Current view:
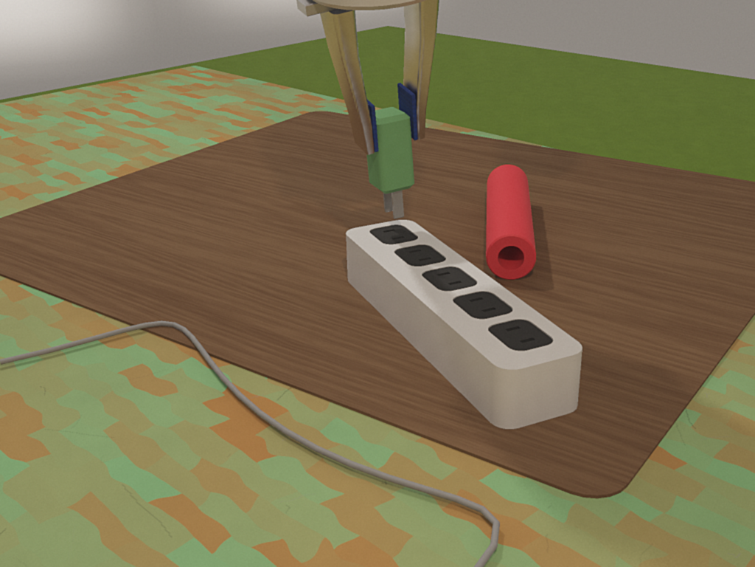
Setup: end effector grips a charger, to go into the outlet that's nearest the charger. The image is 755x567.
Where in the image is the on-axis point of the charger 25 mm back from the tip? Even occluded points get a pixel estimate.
(391, 174)
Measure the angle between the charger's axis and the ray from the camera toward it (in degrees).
68°
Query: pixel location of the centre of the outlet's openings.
(393, 234)
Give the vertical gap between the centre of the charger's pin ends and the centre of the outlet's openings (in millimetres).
9.9 mm
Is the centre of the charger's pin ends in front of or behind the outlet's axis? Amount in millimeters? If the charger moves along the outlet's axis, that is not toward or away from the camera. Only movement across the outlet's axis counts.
Behind, 7.0 mm
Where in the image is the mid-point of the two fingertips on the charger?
(389, 139)
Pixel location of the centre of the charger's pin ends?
(394, 214)
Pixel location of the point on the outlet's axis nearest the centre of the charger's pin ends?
(393, 218)
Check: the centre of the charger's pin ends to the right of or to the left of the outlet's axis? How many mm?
Right, 0.6 mm
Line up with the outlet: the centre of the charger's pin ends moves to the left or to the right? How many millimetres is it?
Left, 0.6 mm
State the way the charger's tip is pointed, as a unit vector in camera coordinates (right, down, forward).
[0.08, 0.89, 0.44]
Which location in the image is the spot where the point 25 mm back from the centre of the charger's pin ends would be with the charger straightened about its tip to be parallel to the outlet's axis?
(393, 174)
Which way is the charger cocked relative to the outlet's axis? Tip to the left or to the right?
Right
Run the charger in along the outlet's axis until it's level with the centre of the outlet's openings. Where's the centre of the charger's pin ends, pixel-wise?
(394, 229)
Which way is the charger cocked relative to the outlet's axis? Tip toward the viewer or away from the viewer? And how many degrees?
Away, 1°
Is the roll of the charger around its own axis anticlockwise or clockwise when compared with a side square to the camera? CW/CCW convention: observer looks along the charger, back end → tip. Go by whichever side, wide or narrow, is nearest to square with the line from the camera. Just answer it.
Anticlockwise
